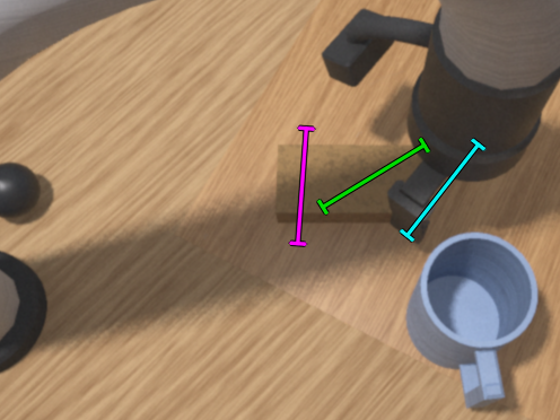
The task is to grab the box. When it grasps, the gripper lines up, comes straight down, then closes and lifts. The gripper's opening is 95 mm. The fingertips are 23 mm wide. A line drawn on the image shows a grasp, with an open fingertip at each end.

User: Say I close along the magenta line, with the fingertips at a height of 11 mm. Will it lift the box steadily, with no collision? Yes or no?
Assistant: Yes
